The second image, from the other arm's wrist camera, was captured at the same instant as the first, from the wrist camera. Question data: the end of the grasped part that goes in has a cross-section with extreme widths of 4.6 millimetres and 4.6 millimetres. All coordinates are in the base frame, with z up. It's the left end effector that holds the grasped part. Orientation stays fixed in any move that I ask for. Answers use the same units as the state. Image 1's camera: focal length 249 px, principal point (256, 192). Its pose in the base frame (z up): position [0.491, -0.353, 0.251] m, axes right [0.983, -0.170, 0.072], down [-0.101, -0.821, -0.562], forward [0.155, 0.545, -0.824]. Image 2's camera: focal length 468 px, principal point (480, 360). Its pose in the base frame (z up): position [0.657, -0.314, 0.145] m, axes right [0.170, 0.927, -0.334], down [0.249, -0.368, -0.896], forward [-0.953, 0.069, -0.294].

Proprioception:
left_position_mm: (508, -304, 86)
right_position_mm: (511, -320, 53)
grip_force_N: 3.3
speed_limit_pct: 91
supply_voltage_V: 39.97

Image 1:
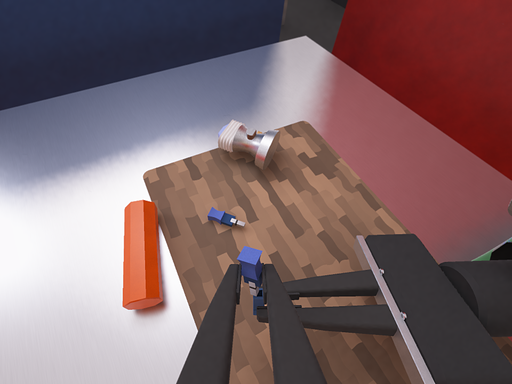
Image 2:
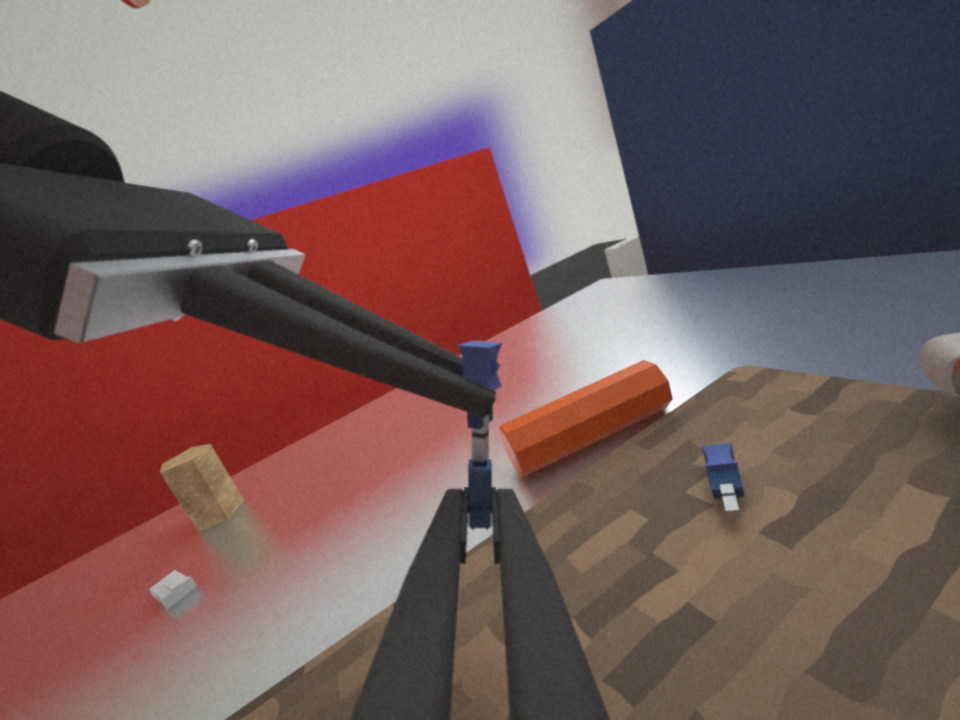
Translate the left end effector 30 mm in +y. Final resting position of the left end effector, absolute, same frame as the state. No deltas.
(508, -274, 86)

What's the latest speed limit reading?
91%

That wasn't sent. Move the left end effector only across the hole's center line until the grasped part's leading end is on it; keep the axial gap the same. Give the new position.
(511, -305, 86)
